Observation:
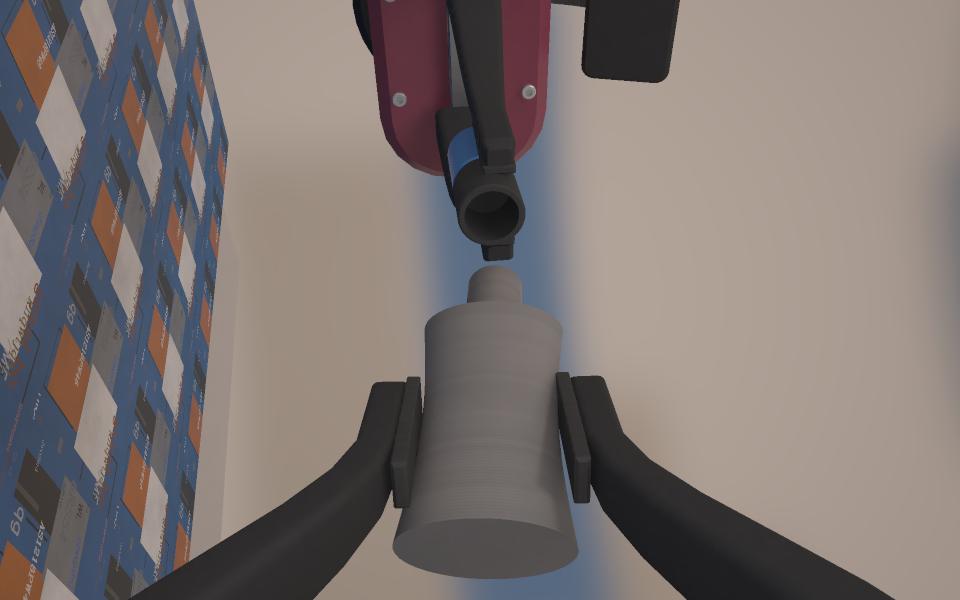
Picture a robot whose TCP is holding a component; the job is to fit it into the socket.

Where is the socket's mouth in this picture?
(491, 216)
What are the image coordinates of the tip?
(495, 285)
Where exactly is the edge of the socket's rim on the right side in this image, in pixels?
(518, 210)
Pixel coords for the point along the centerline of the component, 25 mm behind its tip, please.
(491, 380)
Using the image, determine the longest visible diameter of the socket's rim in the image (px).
55
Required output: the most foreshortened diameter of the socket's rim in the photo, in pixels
49
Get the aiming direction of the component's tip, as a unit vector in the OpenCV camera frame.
[0.04, -0.63, 0.78]
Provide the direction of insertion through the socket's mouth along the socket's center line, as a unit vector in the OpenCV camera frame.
[-0.10, -0.54, 0.83]
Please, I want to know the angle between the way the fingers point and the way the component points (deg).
18.5
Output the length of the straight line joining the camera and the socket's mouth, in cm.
15.5 cm
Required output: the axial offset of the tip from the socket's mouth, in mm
20.5
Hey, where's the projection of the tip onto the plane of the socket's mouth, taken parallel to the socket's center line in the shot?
(483, 234)
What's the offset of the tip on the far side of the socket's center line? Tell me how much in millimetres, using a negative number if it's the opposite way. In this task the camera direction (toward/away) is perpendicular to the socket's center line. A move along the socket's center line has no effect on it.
3.7
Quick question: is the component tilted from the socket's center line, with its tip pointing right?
yes
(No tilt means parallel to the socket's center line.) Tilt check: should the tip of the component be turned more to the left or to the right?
left
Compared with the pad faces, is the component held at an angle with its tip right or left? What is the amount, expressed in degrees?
3.0° right
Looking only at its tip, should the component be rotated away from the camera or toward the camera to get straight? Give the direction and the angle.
Away from the camera, 4.0°
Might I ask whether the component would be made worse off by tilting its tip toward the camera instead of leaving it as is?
Yes
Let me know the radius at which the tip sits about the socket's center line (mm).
4.4
